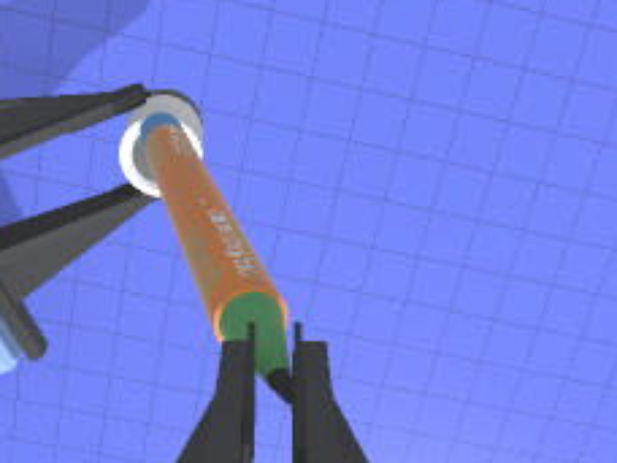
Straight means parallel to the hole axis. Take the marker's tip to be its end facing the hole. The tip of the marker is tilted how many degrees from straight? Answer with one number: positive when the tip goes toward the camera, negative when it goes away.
-4°
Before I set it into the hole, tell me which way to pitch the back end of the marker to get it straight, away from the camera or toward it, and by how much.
Away from the camera by 4°
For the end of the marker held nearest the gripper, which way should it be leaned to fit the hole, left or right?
left
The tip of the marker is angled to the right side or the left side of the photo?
It is angled to the left side.
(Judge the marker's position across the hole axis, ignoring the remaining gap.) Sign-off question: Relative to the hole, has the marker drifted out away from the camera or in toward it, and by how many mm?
In toward the camera, 8 mm
